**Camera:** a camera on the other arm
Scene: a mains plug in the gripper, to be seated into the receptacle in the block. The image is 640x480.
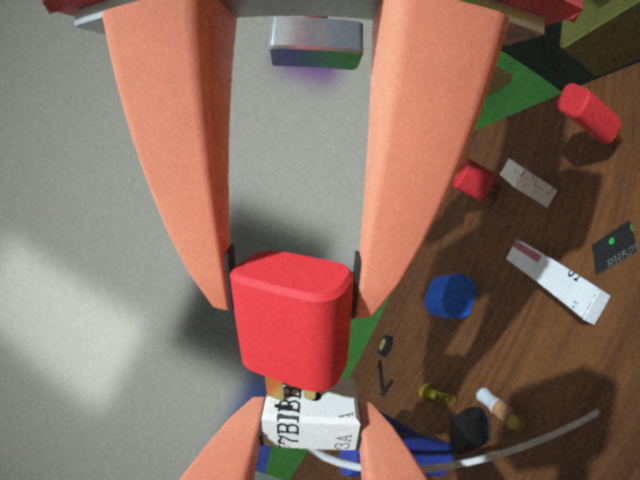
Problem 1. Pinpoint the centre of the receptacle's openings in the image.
[299, 395]

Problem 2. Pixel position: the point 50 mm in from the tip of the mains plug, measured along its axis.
[291, 275]

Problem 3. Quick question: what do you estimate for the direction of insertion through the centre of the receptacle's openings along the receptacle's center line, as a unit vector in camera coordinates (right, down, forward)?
[-0.04, 0.95, 0.29]

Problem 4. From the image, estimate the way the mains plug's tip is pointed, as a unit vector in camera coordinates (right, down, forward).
[-0.01, 0.93, 0.37]

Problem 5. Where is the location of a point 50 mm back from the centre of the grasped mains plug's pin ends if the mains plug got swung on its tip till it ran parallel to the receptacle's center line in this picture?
[297, 270]

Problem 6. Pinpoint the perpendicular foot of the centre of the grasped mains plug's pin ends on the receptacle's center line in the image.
[299, 394]

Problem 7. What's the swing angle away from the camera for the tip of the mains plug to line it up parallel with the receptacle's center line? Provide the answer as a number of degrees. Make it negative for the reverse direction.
-4.2

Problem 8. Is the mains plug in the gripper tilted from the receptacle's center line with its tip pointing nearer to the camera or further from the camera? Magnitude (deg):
further, 4.2°

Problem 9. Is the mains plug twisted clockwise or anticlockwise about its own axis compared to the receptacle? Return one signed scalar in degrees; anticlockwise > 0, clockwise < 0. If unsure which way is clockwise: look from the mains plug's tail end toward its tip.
-22.3

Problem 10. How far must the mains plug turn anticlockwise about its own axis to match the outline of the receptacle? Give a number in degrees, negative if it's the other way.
22.3

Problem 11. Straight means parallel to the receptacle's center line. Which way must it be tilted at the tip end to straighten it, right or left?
left

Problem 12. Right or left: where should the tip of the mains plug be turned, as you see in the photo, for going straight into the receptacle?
left

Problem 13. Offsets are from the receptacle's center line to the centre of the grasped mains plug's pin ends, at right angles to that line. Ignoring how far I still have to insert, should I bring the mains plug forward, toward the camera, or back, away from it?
I should bring it forward.

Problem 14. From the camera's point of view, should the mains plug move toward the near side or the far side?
Toward the near side.
